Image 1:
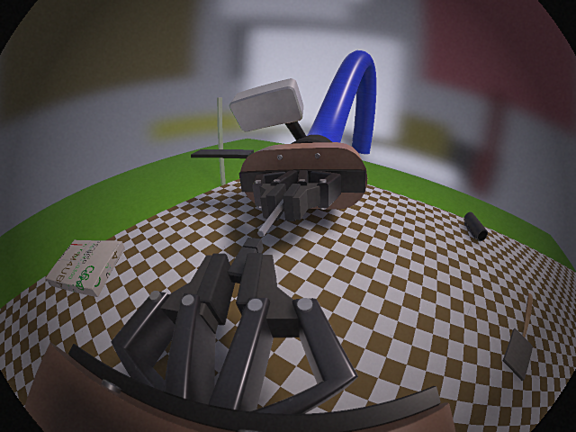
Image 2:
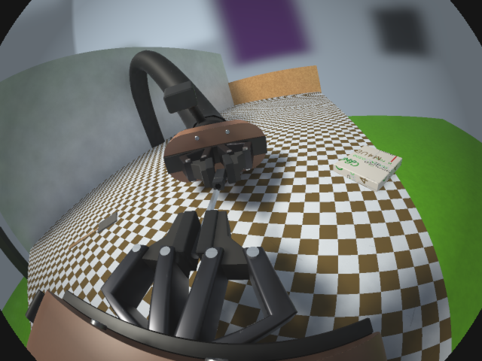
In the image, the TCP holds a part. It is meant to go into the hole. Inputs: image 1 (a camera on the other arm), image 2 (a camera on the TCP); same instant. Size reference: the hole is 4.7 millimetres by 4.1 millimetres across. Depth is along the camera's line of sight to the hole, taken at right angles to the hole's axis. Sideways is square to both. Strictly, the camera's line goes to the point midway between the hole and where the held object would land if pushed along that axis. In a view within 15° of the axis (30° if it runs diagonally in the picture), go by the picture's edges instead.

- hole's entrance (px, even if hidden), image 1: (255, 243)
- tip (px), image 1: (260, 234)
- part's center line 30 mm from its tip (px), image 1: (279, 207)
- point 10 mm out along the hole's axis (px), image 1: (262, 231)
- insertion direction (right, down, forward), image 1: [-0.23, 0.52, -0.82]
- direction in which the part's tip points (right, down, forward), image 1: [-0.30, 0.48, -0.82]
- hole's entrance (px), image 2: (218, 186)
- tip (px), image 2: (216, 192)
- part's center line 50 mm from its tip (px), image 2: (195, 254)
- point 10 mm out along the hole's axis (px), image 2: (216, 193)
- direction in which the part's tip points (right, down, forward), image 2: [0.08, -0.48, 0.87]
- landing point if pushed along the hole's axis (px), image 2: (218, 186)
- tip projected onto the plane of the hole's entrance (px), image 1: (255, 243)

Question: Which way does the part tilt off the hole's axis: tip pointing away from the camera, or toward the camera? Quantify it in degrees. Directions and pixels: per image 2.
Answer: toward, 4 deg

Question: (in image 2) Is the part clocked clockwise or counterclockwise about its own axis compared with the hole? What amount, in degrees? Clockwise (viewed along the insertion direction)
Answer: Can't tell exactly from this view: probably between 25 deg clockwise and 8 deg counterclockwise. A closer look or another angle would help.
